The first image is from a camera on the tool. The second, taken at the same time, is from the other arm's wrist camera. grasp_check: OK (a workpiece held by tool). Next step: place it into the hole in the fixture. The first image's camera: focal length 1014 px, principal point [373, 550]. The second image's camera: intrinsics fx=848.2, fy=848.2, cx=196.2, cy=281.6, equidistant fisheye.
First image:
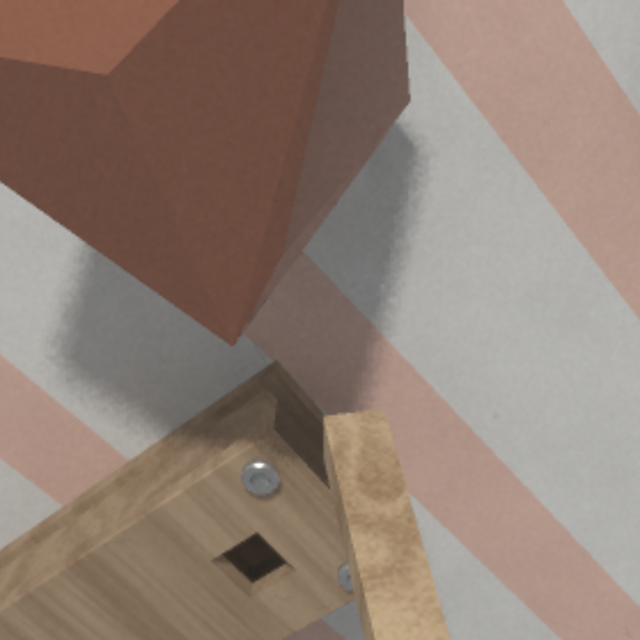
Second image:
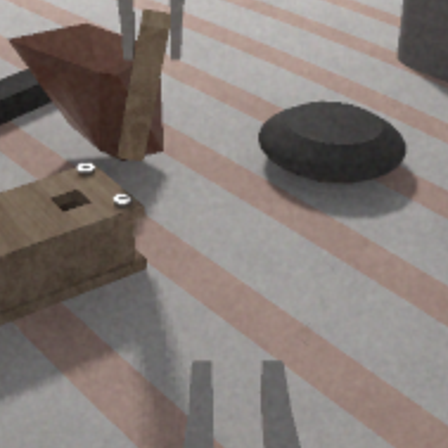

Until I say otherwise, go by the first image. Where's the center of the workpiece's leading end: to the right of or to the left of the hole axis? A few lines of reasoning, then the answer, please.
Tip at [353, 434], hole at [253, 565]
Gap along the axis ≈ 3.6 mm
Pushed straight in, it lands at [353, 423]
Its miss has a component of 85.8 px to the right
Scale that way ≈ 5.8 px/mm
Offset = 85.8 / 5.8 = 14.8 mm
Answer: Right
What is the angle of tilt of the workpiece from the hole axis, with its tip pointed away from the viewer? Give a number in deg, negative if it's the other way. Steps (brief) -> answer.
Tip at [353, 434]
30 mm back along its center line: [391, 582]
If it were straight, that would be at [350, 549]
The difference has a component of 35.8 px away from the viewer
At about 5.55 px/mm, that's 35.8 / 5.55 = 6.5 mm
Its rear end leans asin(6.5 / 30) = 13° that way, so its tip points toward the viewer
Answer: -13
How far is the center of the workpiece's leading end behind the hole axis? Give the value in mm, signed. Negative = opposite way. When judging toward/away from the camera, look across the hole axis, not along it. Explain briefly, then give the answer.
The first image: tip at [353, 434], hole at [253, 565]
The second image: tip at [131, 150], hole at [70, 200]
Let g be the gap along the axis, d the offset away from the first image's camera, and s the offset to the right in the first image
s ≈ 14.8 mm
In the first image it looks -23.2 mm out along the axis: 0.64 g + 0.77 d - 0.05 s = -23.2
In the second image it looks 16.2 mm out along the axis: 0.86 g - 0.49 d - 0.16 s = 16.2
Solving: g = 3.4 mm, d = -32.0 mm
Answer: -32.0
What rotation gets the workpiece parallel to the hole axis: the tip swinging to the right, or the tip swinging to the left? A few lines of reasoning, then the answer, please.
Tip at [353, 434]
30 mm back along its center line: [391, 582]
If it were straight, that would be at [350, 549]
The difference has a component of 46.5 px to the right
At about 7.1 px/mm, that's 46.5 / 7.1 = 6.5 mm
Its rear end leans asin(6.5 / 30) = 13° that way, so its tip points to the left
Answer: Right
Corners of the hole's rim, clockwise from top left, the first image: [210, 560], [257, 531], [296, 571], [250, 598]
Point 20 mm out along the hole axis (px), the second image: [66, 149]
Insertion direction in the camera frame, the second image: [0.00, 0.80, 0.60]
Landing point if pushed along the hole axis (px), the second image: [131, 159]
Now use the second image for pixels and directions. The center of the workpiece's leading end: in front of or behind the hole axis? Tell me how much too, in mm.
Behind, 26.9 mm
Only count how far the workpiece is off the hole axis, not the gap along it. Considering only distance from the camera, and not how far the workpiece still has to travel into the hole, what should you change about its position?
Move it closer to the camera
